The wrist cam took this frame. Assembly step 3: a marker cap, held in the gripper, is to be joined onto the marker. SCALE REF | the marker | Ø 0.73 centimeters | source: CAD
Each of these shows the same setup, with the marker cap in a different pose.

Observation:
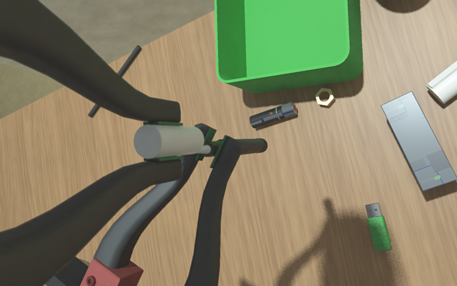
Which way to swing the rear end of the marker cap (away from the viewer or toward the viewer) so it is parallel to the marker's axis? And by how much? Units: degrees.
0°
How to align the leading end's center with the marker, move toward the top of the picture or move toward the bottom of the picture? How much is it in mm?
4.0 mm down
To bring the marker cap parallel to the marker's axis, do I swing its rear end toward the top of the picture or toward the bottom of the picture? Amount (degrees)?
0°
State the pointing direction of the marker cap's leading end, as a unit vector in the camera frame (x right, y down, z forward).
[0.39, -0.02, 0.92]

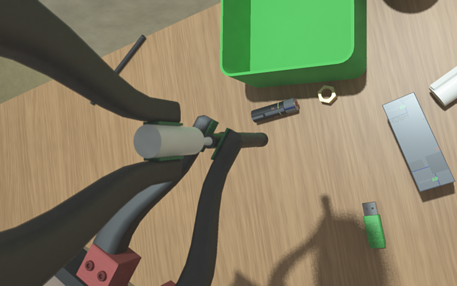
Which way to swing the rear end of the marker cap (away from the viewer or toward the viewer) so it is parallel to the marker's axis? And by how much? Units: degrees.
0°
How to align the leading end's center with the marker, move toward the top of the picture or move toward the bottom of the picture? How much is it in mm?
0.4 mm down
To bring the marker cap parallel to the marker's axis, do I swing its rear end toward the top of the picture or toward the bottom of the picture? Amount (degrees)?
0°
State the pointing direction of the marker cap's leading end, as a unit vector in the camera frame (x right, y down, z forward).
[0.40, -0.01, 0.92]

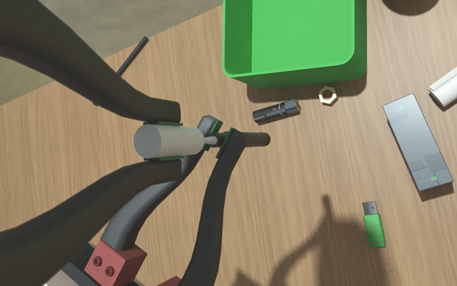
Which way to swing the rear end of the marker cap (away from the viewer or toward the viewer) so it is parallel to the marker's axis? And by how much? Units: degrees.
0°
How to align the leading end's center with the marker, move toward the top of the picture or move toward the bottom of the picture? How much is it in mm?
0.0 mm
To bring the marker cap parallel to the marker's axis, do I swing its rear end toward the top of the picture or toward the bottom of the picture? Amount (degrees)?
0°
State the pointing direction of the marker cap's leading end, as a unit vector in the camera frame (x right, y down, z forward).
[0.40, -0.01, 0.92]

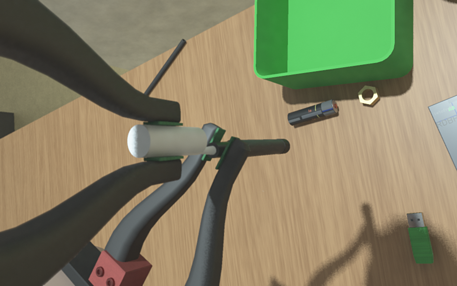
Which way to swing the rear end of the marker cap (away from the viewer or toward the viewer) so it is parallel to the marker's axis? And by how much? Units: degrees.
2° toward
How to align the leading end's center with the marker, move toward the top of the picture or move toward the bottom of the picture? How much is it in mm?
3.9 mm down
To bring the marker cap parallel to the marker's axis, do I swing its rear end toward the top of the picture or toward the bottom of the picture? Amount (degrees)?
1° down
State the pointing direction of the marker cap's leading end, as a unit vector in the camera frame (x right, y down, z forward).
[0.56, -0.01, 0.83]
